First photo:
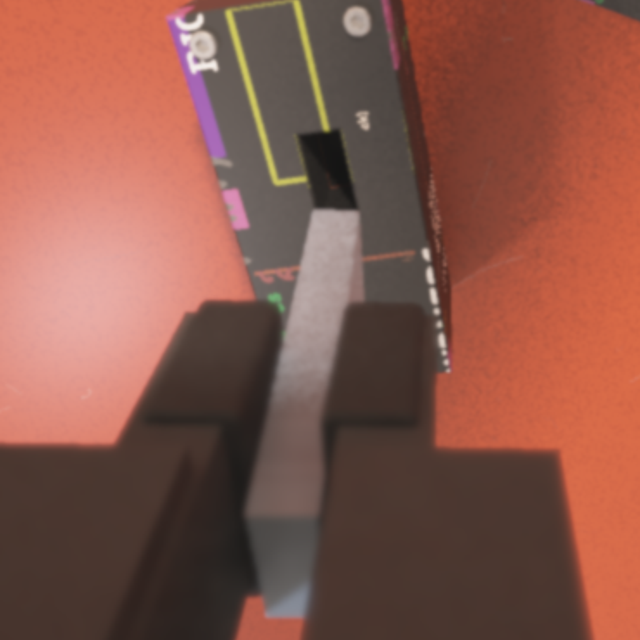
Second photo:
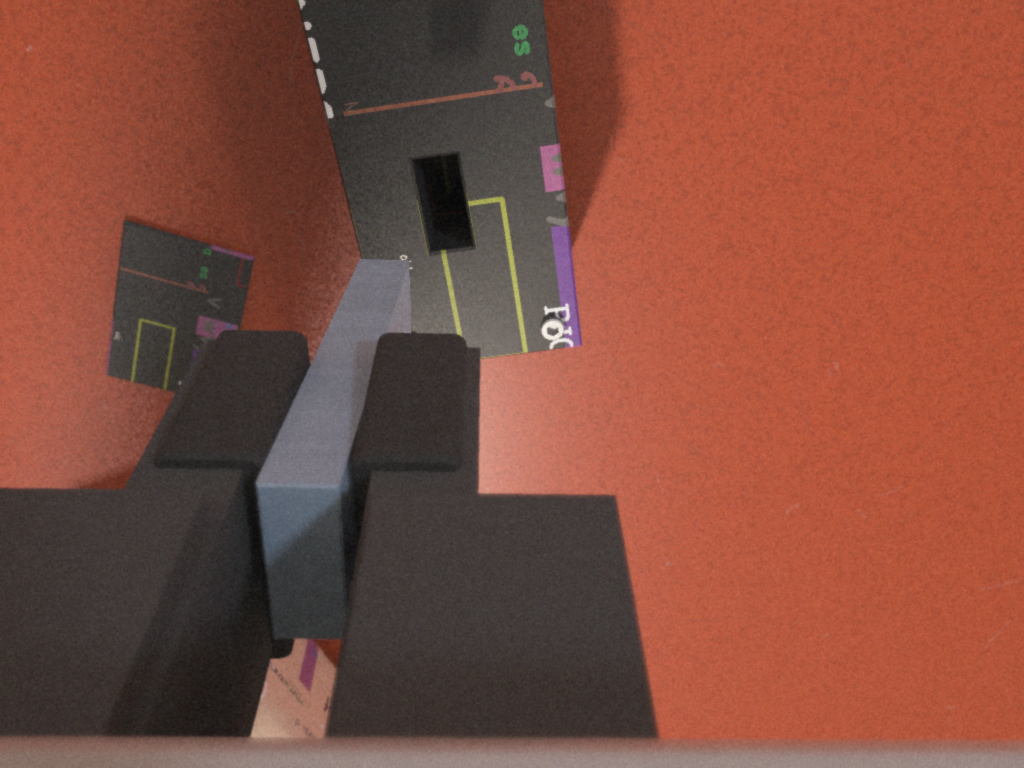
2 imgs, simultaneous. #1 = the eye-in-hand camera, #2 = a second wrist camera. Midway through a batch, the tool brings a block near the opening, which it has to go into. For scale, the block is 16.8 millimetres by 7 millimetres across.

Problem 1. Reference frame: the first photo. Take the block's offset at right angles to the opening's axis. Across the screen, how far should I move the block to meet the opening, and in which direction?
5.7 mm to the left
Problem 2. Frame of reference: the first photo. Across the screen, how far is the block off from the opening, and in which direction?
5.7 mm to the right
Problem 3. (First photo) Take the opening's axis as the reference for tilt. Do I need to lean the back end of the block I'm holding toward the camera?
Yes.
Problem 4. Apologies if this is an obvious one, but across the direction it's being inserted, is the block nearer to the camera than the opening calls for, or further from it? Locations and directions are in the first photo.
nearer
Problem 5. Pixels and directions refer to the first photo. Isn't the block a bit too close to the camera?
Yes
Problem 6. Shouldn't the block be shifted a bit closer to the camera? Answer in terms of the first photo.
No
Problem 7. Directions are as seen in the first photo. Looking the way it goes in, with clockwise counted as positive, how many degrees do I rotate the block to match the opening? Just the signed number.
-9.7
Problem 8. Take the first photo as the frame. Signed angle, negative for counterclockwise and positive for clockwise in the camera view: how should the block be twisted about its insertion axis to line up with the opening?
-9.7°
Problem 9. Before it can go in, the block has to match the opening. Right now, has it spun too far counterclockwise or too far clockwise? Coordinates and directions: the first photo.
clockwise
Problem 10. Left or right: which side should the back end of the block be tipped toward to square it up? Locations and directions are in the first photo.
Left
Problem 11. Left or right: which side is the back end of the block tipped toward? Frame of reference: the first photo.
Right
